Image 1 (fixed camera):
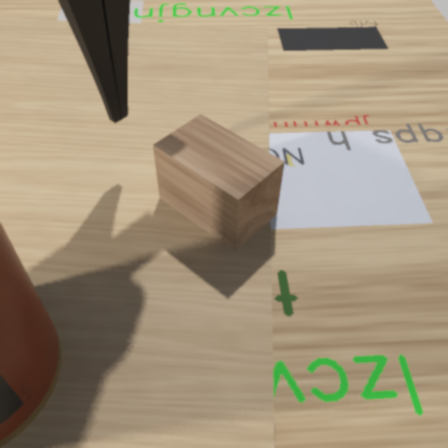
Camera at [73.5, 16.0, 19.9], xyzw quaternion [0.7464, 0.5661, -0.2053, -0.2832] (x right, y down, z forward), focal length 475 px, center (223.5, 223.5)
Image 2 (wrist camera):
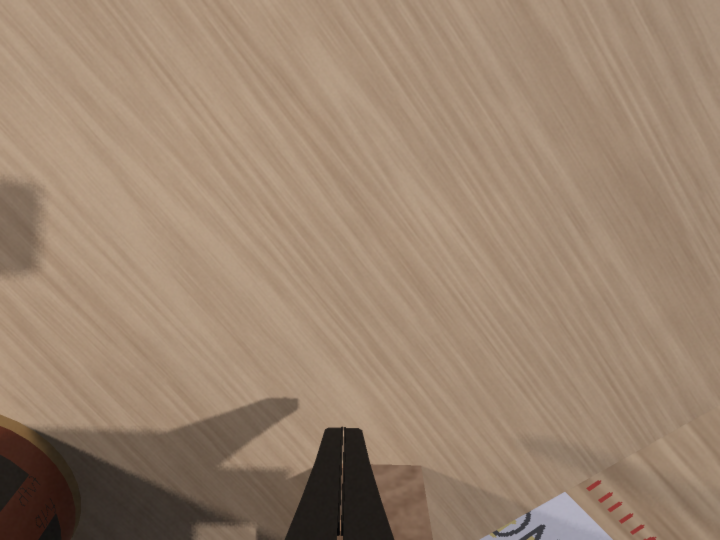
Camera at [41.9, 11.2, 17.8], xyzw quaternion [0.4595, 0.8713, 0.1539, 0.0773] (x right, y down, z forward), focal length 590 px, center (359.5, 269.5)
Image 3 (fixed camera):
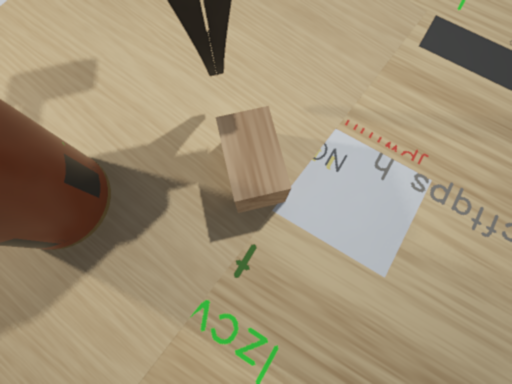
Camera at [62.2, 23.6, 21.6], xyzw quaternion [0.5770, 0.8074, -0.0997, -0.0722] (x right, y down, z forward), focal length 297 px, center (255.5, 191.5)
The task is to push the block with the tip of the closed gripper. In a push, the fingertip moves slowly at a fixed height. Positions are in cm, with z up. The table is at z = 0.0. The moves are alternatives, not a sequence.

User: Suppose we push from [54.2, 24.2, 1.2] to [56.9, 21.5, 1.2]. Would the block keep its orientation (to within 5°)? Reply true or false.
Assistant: false

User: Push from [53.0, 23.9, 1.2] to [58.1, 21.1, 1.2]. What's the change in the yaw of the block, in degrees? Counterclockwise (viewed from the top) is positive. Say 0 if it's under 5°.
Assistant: -45

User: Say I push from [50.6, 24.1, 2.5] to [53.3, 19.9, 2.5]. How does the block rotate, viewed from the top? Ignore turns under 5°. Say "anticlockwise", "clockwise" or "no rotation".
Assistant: anticlockwise

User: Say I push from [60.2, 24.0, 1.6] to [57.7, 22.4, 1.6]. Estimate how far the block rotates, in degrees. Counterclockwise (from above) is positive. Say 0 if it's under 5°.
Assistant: 0

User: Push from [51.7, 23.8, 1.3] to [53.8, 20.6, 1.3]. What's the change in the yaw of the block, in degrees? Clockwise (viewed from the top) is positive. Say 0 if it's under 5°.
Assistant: -28
